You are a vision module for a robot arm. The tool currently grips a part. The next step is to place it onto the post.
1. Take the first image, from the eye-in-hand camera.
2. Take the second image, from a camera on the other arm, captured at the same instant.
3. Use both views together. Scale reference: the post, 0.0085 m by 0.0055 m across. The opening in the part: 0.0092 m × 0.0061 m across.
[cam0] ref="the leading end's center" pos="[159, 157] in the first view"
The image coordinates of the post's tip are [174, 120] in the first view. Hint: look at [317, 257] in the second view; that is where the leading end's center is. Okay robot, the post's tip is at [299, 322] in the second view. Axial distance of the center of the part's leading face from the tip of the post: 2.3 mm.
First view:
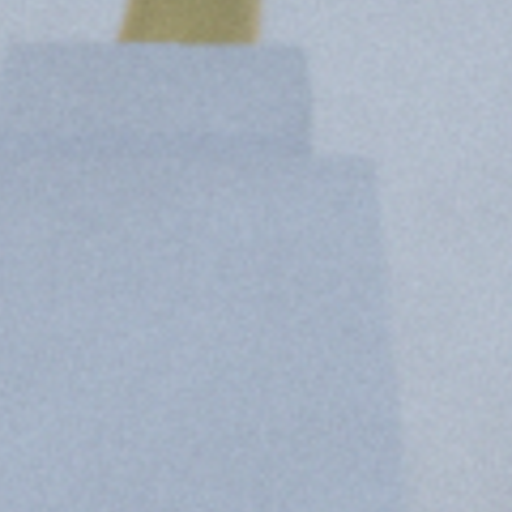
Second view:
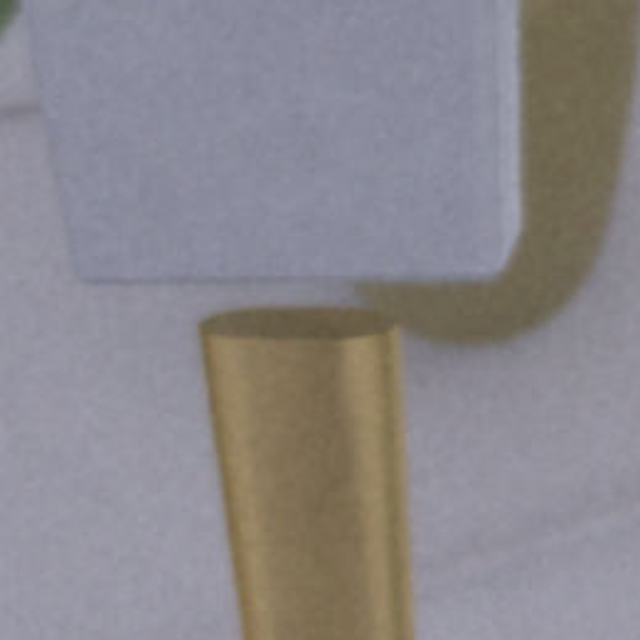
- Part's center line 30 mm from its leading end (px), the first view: [125, 455]
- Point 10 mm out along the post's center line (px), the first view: [162, 190]
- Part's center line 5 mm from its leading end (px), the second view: [305, 122]
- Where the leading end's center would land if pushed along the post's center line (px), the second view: [322, 315]
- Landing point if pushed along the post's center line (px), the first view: [162, 141]
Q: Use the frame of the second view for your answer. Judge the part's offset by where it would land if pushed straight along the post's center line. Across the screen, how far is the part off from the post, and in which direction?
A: 1.0 mm to the right
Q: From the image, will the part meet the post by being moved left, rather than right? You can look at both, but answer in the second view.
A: Yes
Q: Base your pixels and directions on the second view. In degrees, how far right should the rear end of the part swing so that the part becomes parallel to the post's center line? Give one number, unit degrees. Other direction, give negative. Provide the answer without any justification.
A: +0.5
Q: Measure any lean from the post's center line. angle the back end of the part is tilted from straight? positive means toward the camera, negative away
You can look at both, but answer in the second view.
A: -3.0°
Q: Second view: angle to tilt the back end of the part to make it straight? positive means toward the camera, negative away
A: +3.0°
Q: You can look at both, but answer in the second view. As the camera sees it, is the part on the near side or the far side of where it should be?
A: the far side
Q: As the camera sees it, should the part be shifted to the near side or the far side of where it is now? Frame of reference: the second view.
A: the near side
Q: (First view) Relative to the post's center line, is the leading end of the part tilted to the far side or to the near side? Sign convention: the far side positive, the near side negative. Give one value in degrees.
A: -2.6
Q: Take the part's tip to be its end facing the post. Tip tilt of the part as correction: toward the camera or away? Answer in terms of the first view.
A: As correction, the tip should be tilted 2.6° away from the camera.
